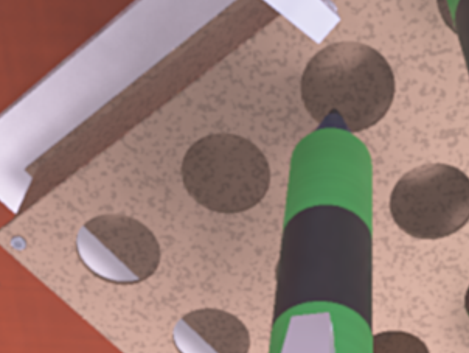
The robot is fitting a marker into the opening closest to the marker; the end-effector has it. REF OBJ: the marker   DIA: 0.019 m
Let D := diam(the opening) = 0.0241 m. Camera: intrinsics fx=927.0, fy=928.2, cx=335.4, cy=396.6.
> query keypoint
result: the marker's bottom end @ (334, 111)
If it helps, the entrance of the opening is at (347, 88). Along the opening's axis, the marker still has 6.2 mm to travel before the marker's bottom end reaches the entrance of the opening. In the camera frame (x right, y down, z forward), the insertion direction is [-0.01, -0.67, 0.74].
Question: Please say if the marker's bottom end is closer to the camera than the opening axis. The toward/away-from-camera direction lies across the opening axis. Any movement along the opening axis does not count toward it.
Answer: No
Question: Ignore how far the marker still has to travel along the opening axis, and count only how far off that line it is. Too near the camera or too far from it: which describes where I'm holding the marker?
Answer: Too far from it.
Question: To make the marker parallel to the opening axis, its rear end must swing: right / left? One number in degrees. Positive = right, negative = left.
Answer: 2
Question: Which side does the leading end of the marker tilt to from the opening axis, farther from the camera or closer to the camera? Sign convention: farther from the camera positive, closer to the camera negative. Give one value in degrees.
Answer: -3
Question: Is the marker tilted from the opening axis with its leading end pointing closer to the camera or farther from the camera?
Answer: Closer
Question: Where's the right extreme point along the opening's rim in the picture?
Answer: (395, 86)
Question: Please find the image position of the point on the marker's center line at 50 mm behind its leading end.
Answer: (327, 226)
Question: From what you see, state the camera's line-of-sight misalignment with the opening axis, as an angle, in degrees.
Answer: 24°
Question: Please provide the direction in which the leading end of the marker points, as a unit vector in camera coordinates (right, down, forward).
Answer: [0.03, -0.70, 0.71]
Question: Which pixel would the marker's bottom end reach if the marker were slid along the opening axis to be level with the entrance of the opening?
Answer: (333, 100)
